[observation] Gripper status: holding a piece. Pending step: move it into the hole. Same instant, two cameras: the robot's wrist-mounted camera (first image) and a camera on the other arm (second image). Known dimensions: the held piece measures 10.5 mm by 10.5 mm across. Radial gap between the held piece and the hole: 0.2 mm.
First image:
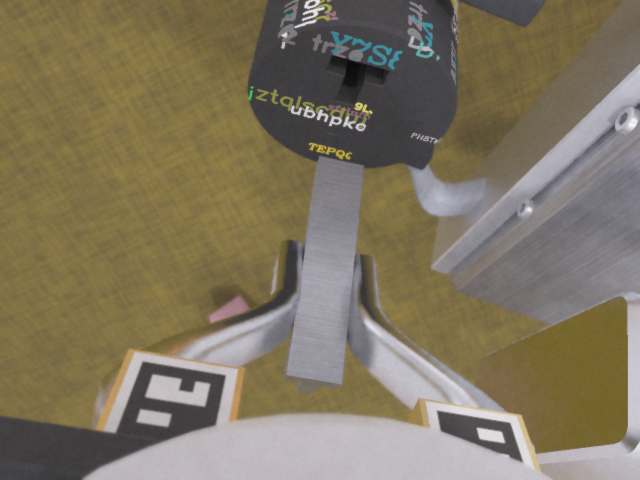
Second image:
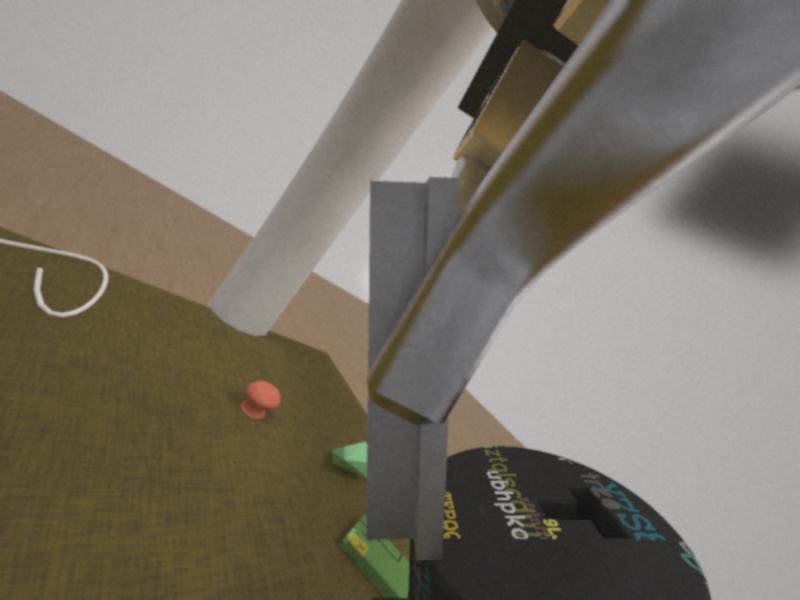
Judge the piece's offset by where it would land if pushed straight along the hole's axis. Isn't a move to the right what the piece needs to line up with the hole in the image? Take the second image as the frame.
Yes

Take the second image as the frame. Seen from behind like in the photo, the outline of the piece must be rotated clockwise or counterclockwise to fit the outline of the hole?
clockwise

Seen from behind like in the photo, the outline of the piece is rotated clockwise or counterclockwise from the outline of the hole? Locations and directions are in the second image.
counterclockwise

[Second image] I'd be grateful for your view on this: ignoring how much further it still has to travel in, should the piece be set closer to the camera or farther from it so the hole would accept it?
farther

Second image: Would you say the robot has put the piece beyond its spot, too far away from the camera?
No
